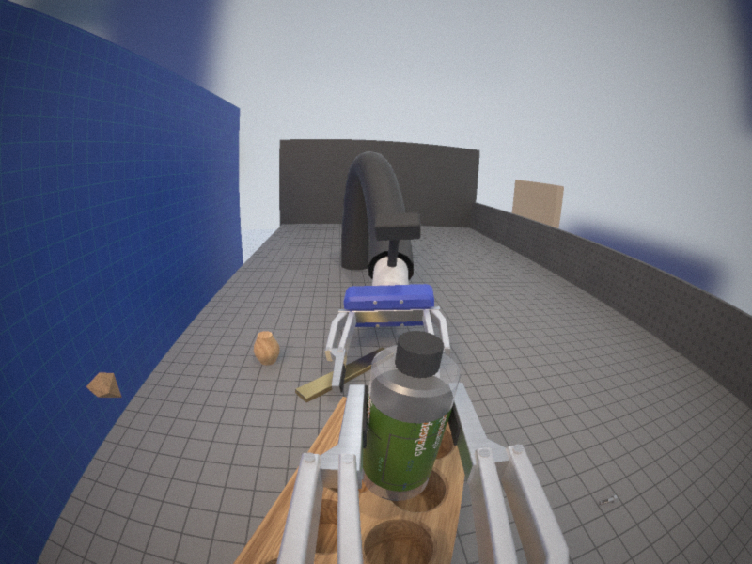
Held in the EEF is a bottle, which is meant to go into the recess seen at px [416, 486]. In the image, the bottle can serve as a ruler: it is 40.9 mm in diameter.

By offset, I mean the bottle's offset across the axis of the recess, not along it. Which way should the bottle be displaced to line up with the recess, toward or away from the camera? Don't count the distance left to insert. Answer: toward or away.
away

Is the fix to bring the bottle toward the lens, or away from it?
Away from the lens, 14 mm.

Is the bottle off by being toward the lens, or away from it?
Toward the lens, 14 mm.

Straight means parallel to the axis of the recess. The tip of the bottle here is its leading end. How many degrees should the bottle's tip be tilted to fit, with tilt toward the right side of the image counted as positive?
3°

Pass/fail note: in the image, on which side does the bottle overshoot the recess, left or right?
Left
